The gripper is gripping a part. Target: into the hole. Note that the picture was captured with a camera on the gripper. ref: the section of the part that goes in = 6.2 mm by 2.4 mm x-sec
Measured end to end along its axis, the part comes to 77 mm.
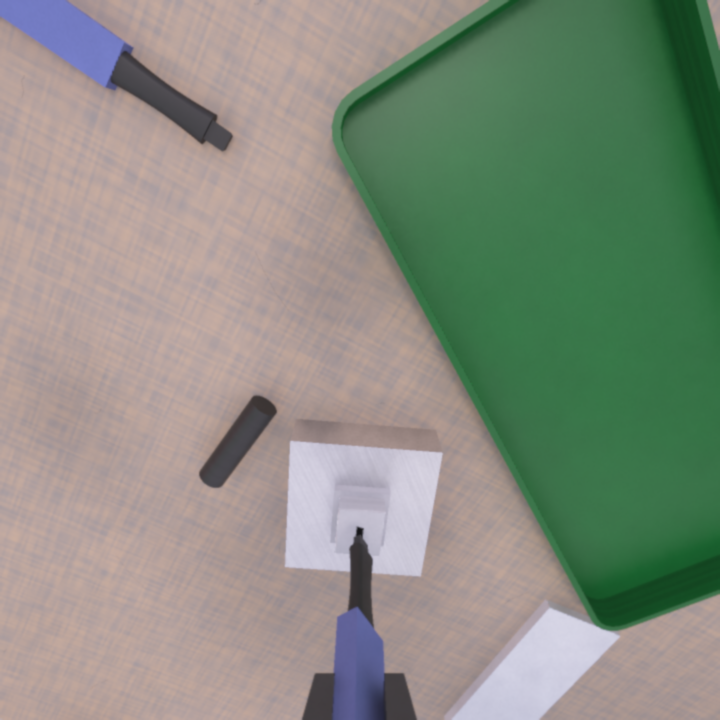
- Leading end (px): [361, 541]
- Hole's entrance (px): [359, 533]
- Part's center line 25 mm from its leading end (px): [360, 597]
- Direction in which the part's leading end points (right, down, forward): [0.01, -0.29, 0.96]
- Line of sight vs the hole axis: 42°
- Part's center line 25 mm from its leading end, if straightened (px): [361, 603]
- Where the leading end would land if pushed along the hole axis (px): [361, 523]
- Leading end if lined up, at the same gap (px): [359, 551]
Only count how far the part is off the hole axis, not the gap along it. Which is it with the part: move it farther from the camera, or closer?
Move it farther from the camera, 4.4 mm.
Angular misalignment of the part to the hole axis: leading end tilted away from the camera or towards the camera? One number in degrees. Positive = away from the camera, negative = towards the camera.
+5
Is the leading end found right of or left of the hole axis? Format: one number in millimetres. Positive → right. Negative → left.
+0.6
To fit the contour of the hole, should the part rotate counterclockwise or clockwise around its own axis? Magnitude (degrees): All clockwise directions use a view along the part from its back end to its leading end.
37° clockwise
